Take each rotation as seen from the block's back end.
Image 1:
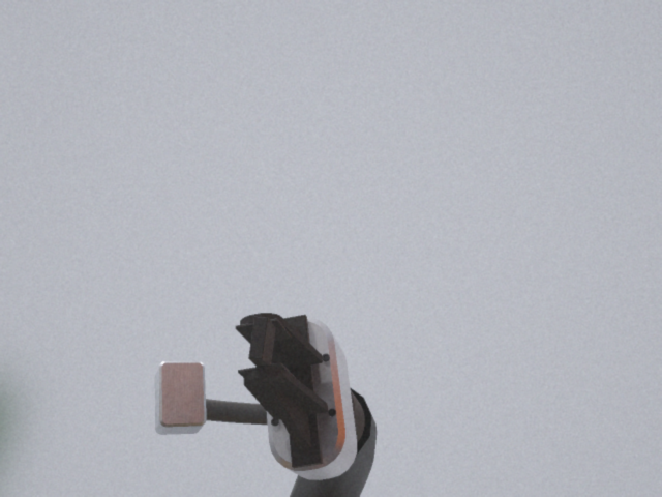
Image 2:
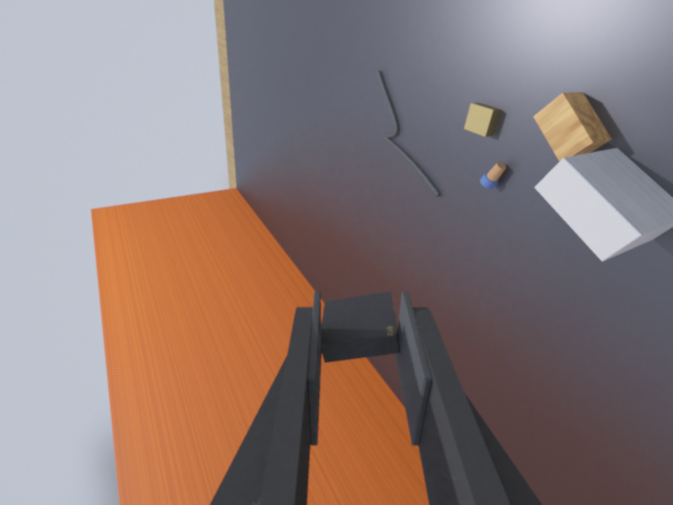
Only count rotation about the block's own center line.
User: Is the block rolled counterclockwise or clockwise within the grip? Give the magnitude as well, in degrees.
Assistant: 13° counterclockwise

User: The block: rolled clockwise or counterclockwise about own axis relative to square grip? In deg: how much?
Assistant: 13° counterclockwise
